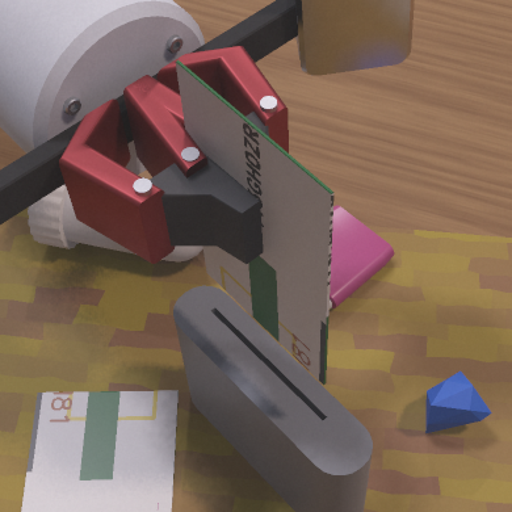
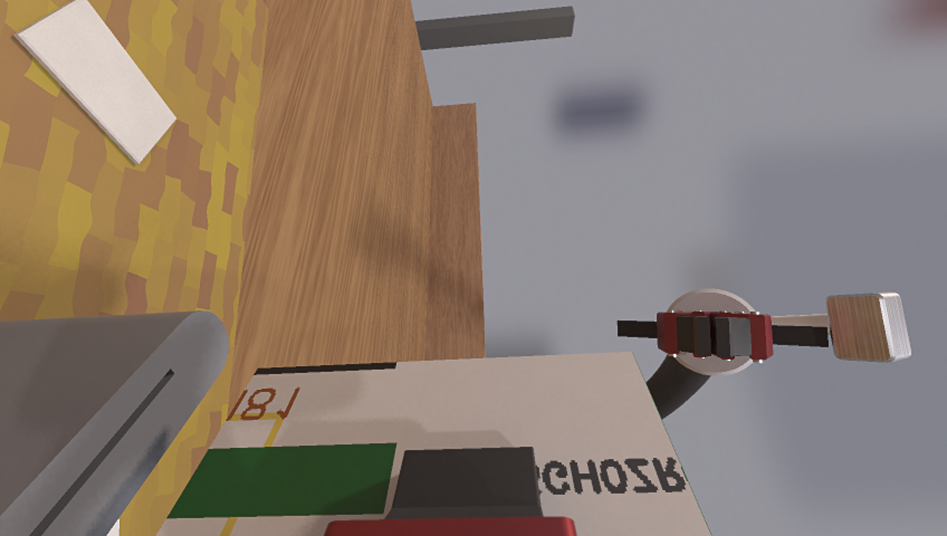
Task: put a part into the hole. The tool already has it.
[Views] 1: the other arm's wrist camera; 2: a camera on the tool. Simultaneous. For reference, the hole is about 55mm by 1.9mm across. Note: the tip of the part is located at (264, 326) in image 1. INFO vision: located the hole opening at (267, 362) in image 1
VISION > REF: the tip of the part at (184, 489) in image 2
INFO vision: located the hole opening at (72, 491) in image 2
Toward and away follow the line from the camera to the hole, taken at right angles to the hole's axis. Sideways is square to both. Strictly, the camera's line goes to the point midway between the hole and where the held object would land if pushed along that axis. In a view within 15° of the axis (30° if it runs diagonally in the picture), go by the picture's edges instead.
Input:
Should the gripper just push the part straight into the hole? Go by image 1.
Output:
Yes. It's lined up and straight, so push it straight in.

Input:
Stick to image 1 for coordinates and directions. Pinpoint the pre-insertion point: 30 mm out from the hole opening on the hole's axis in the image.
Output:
(263, 311)

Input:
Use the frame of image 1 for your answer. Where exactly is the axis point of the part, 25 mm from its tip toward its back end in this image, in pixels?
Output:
(261, 279)

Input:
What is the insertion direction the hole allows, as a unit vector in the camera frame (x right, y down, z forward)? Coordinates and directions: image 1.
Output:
[0.01, 0.49, 0.87]

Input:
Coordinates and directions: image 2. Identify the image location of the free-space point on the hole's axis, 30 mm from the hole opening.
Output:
(231, 487)

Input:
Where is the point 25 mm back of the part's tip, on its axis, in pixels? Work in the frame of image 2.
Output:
(322, 486)

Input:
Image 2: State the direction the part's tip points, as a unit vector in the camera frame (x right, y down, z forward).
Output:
[-1.00, 0.06, 0.06]

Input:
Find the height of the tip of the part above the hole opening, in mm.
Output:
21.4

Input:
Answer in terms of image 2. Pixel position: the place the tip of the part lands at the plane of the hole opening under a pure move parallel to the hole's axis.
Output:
(71, 492)

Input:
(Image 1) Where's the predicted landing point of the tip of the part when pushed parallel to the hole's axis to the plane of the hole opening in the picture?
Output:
(266, 362)
